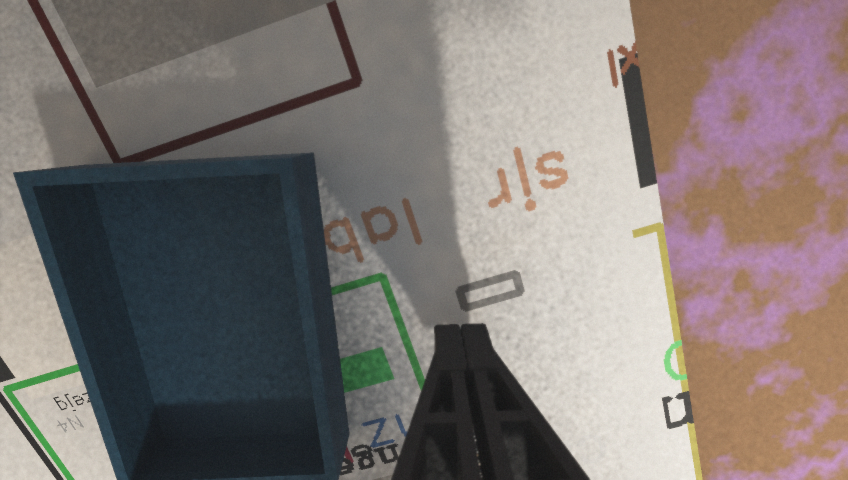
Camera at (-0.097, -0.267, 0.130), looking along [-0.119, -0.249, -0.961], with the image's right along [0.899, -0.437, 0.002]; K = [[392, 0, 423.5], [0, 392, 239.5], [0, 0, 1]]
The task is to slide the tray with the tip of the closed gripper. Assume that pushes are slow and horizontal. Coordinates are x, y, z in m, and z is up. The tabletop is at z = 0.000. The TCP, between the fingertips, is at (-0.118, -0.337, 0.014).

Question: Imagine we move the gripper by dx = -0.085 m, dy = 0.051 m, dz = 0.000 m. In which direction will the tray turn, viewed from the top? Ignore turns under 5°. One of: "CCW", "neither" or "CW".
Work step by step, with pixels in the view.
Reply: The push goes from (460, 350) to (163, 327).
In the view, it goes mostly left.
The center of mass is at (219, 323). Projected to the push's height, it's at (210, 332).
The push's line passes through the center of mass.
Pushing left, through the center of mass, slides it with almost no turn.
Answer: neither
